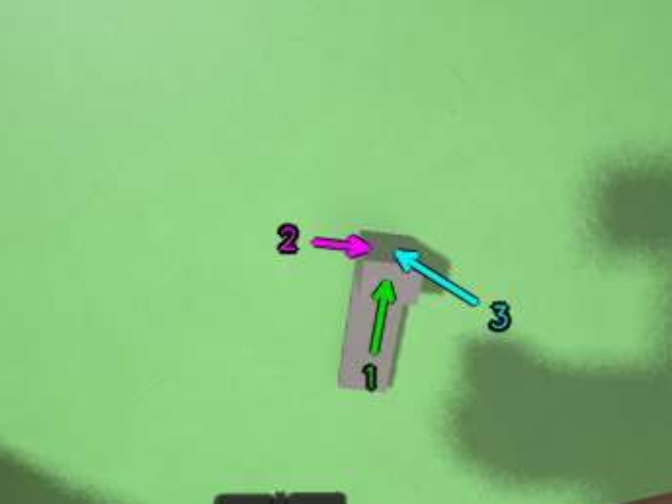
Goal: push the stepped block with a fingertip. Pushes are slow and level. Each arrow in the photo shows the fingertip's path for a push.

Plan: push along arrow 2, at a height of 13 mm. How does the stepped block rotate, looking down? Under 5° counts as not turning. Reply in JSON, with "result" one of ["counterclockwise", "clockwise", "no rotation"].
{"result": "clockwise"}
